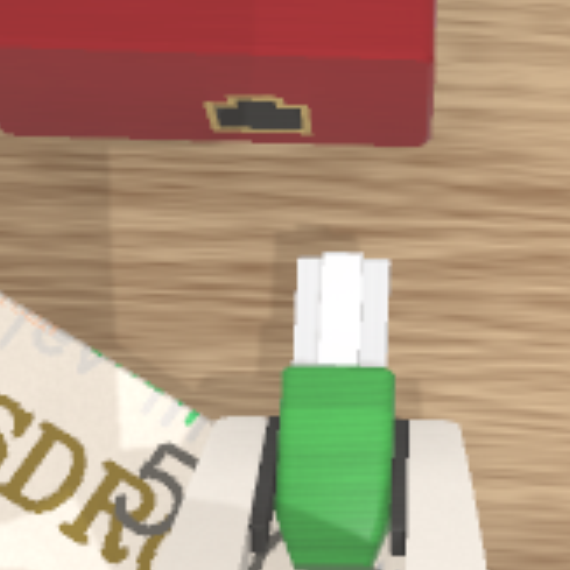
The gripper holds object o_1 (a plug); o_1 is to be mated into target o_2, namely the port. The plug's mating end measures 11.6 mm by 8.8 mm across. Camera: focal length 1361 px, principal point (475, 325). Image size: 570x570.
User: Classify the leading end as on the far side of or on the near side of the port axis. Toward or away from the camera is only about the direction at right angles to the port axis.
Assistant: Near side
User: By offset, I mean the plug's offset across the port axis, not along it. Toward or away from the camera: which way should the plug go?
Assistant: Away from the camera
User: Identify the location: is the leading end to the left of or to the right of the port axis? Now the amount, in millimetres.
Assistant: 12.4 mm right
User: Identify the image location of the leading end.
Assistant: (344, 266)
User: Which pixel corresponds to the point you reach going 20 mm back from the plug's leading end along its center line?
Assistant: (338, 416)
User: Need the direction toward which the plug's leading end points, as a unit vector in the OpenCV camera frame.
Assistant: [0.01, -0.96, 0.29]
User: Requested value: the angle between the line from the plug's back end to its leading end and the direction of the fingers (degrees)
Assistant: 43
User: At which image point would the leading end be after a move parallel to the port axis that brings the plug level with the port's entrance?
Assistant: (351, 91)
